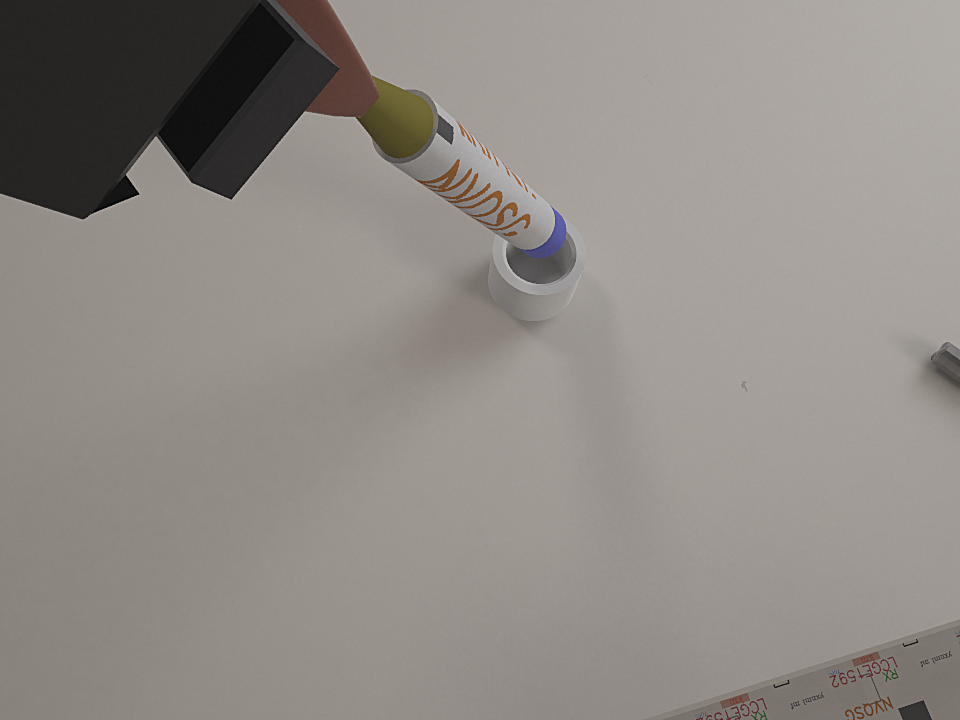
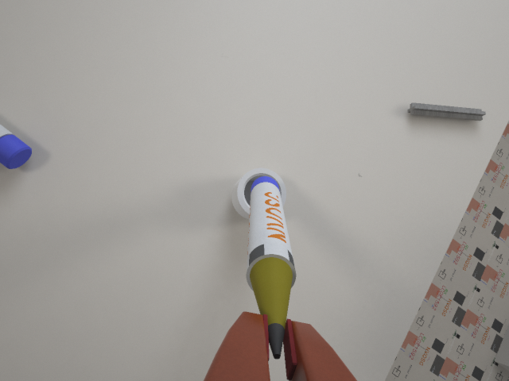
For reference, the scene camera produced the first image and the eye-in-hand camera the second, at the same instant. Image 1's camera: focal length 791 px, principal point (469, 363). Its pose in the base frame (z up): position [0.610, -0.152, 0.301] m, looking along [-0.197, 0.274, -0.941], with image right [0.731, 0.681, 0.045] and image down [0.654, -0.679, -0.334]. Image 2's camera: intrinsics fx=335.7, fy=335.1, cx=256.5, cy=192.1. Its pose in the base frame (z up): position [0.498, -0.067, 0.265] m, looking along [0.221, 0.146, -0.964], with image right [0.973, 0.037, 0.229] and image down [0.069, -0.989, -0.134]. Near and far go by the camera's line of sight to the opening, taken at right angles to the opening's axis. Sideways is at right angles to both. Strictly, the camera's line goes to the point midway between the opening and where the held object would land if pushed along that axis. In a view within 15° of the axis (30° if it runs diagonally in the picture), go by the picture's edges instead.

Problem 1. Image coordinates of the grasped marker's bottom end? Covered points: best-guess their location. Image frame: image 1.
(542, 233)
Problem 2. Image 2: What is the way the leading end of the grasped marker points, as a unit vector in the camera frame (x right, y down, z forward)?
[0.00, -0.32, 0.95]
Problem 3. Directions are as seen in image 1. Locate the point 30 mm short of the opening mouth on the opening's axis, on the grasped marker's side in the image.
(551, 206)
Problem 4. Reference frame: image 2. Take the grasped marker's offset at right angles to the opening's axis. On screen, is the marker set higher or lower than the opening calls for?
higher
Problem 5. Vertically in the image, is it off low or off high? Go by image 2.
High
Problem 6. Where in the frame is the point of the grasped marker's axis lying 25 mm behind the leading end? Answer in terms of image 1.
(515, 212)
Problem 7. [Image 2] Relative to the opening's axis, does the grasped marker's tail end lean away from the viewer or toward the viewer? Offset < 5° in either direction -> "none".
Toward
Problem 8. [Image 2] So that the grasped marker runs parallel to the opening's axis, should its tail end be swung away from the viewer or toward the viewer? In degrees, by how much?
25° away
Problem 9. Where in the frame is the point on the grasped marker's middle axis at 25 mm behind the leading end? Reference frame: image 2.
(266, 203)
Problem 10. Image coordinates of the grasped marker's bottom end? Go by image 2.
(264, 189)
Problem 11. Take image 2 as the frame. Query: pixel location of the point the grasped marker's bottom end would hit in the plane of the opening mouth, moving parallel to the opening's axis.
(260, 191)
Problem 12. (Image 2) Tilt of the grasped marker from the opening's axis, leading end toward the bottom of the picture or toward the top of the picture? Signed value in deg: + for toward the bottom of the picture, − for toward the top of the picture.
-17
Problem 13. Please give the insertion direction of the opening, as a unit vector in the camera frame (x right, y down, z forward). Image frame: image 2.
[-0.23, 0.13, 0.96]
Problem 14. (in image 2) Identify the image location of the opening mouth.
(262, 192)
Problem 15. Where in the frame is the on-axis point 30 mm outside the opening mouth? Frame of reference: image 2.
(275, 185)
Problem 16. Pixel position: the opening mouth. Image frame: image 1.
(539, 252)
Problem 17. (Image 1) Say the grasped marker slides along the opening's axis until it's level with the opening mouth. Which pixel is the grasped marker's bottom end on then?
(538, 248)
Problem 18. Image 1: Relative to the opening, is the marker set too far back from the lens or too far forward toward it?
Too far back from the lens, 1.1 mm.
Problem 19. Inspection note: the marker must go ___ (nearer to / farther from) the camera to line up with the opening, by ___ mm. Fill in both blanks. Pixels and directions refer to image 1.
Nearer to, 1.1 mm
